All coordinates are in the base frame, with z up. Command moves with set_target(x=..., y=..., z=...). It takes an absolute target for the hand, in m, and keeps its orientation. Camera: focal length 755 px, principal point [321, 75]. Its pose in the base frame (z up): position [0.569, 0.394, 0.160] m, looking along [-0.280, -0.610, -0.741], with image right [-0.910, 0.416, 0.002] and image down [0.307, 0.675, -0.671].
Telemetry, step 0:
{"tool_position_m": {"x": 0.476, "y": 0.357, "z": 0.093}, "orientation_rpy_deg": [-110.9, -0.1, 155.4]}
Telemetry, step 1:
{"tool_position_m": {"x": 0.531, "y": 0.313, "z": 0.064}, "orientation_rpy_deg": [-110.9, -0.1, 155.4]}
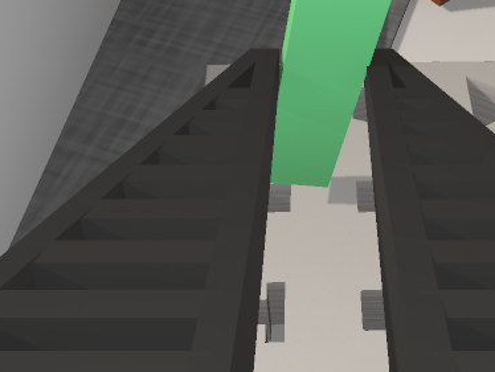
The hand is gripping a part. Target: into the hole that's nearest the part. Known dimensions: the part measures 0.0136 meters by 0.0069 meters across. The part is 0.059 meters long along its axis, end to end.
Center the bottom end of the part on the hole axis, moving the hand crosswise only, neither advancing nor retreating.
set_target(x=0.539, y=0.310, z=0.064)
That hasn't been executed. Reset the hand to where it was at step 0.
set_target(x=0.476, y=0.357, z=0.093)
